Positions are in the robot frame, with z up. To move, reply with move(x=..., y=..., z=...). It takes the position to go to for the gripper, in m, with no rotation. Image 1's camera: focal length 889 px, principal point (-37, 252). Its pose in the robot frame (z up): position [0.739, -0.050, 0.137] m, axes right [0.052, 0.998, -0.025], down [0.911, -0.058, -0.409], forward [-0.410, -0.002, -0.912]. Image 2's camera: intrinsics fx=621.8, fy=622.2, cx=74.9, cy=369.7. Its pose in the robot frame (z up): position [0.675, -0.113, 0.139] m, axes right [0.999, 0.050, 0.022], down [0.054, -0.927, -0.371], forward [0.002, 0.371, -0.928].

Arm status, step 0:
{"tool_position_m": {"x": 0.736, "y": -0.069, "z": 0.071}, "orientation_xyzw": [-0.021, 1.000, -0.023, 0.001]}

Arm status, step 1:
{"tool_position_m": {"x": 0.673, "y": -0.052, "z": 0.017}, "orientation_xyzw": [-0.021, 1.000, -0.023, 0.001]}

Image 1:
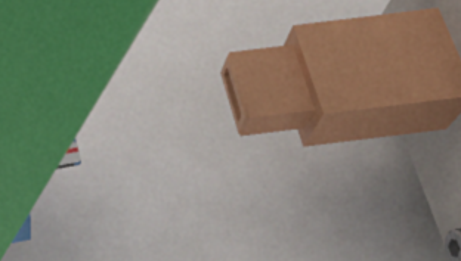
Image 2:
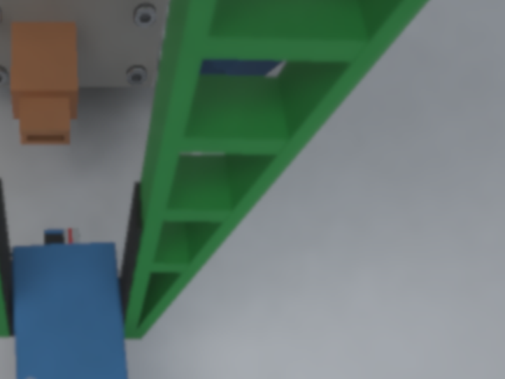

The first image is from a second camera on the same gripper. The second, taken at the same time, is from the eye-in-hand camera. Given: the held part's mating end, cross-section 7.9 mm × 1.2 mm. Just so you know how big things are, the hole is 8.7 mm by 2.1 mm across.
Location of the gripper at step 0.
{"x": 0.736, "y": -0.069, "z": 0.071}

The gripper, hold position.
move(x=0.673, y=-0.052, z=0.017)

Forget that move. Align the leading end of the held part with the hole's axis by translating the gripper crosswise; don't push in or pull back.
move(x=0.670, y=-0.052, z=0.019)

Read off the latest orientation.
[-0.021, 1.000, -0.023, 0.001]
